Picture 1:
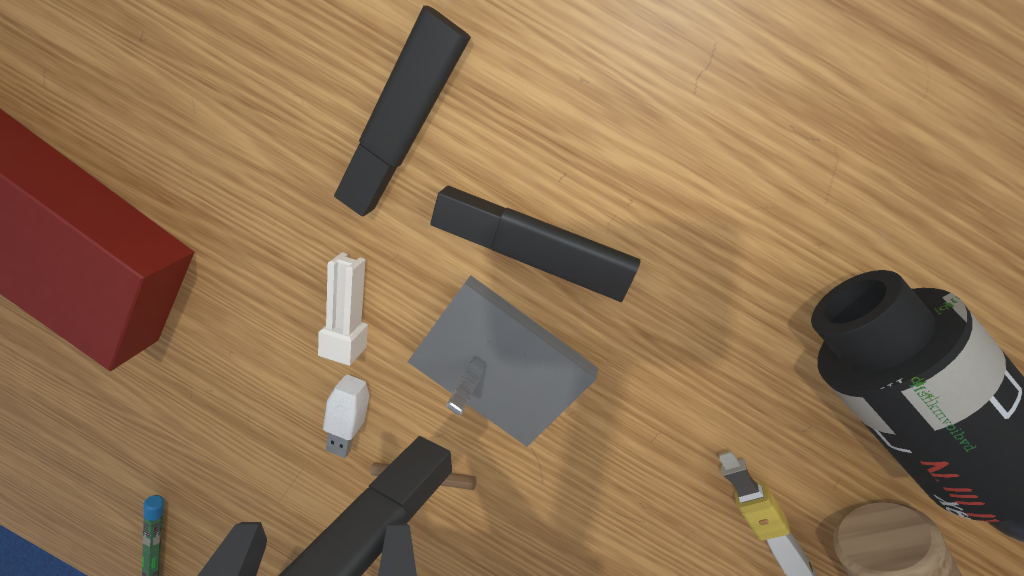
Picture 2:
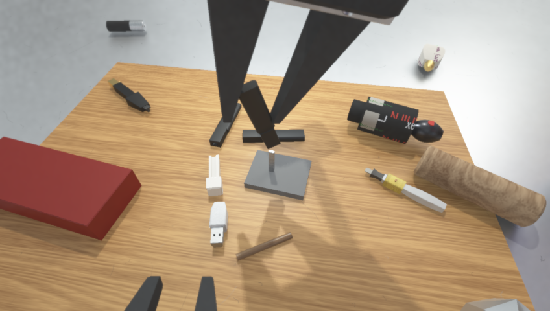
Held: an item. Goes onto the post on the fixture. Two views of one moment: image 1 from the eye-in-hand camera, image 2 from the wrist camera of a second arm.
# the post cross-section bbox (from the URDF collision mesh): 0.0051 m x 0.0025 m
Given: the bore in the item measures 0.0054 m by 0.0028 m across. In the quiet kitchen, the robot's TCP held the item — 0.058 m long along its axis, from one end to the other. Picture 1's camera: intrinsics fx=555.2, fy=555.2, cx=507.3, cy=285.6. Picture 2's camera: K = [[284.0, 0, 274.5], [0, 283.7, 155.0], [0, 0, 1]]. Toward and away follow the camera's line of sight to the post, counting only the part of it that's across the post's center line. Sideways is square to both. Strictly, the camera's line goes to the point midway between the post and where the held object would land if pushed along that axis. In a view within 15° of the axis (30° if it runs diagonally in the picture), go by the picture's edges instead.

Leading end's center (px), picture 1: (435, 453)
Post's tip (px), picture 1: (453, 409)
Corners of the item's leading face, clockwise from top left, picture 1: (418, 434), (451, 450), (453, 472), (421, 455)
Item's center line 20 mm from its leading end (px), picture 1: (382, 510)
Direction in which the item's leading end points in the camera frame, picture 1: [0.53, -0.44, 0.73]
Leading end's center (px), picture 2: (272, 142)
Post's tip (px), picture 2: (271, 151)
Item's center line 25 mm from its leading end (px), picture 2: (262, 122)
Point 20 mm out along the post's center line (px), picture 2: (271, 132)
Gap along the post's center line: 13.4 mm
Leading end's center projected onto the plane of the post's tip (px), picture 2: (272, 154)
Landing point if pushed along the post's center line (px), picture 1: (453, 419)

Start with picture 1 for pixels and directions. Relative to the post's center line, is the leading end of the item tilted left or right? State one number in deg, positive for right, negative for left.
+14

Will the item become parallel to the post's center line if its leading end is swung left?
Yes

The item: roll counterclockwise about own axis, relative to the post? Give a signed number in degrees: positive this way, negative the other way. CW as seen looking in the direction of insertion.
+32

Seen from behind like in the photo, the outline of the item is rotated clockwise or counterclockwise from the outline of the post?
counterclockwise

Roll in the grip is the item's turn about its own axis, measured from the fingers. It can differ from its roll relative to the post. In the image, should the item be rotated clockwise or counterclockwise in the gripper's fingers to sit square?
clockwise

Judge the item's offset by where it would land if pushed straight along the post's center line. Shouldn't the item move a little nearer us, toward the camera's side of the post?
Yes

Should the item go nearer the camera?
Yes

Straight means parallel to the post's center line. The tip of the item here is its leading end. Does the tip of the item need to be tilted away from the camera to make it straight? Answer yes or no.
yes

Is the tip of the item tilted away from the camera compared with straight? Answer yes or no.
no

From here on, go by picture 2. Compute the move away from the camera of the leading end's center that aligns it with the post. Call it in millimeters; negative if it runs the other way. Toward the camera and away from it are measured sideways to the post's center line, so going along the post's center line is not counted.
+3.5

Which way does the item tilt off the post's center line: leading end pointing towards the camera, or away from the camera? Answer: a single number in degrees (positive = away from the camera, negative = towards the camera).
+10

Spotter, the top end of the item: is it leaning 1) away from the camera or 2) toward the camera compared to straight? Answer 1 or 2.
2
